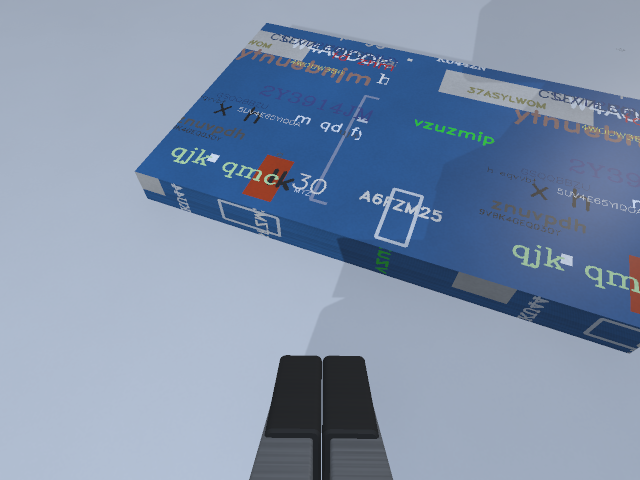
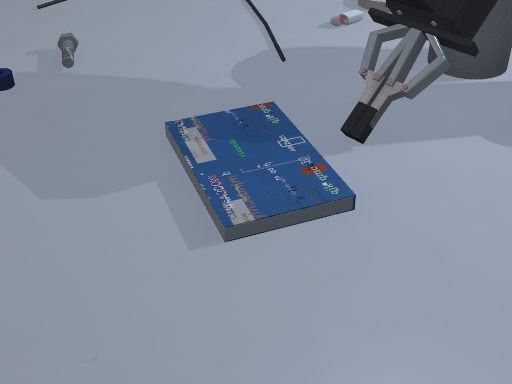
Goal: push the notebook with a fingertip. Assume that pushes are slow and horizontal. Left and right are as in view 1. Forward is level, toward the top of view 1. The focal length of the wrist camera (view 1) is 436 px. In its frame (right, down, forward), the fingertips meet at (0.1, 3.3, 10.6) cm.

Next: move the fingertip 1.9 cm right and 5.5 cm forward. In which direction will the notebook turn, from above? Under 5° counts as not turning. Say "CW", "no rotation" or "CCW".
no rotation

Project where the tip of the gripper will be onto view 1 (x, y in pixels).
(383, 203)

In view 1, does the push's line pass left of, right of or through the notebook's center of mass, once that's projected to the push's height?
Through it
